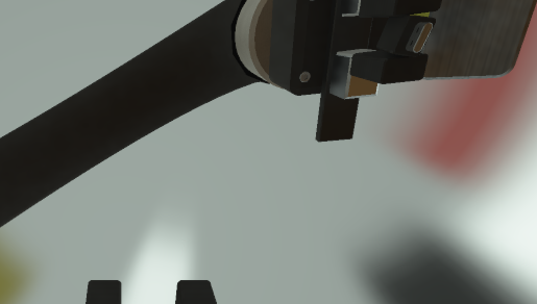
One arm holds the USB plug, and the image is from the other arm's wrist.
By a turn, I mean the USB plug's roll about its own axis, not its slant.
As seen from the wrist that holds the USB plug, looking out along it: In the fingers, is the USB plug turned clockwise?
No
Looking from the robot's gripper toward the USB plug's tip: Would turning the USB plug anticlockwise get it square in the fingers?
No
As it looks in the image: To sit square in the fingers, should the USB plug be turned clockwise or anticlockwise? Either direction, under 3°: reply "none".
Anticlockwise
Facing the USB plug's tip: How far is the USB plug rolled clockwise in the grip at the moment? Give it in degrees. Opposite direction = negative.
15
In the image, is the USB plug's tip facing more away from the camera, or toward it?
Toward
